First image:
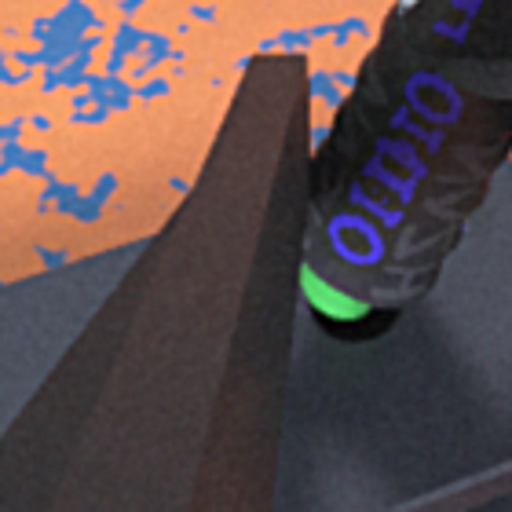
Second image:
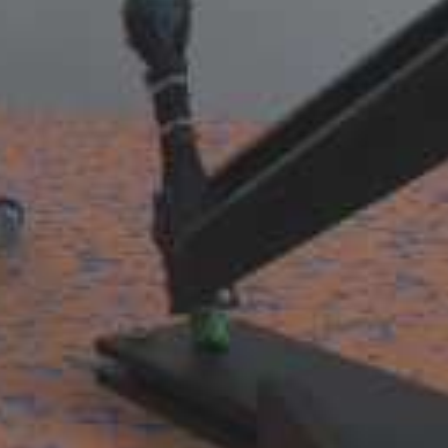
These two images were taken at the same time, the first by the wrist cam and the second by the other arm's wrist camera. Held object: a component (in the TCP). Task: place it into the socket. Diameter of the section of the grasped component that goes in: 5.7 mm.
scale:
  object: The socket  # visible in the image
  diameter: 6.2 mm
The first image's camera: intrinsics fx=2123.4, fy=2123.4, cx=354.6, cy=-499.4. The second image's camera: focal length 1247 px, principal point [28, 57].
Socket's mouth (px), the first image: [356, 302]
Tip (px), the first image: [336, 286]
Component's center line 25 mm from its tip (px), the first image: [472, 41]
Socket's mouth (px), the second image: [208, 348]
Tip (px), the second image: [210, 341]
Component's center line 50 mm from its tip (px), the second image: [163, 59]
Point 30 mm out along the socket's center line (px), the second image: [206, 170]
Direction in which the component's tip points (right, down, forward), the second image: [0.12, 0.94, -0.33]
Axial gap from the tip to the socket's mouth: 1.7 mm
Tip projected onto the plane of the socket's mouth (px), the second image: [210, 351]
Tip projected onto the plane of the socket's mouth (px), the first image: [337, 301]
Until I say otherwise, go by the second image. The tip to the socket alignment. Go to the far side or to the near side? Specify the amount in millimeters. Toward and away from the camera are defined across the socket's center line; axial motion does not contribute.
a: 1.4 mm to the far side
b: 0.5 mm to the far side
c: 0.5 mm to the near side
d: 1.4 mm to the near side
a
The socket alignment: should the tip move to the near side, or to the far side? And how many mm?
Far side, 1.4 mm
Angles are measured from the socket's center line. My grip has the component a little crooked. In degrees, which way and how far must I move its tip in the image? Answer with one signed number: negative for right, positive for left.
9°
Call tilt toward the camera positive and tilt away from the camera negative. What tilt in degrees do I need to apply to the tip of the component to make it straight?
-22°
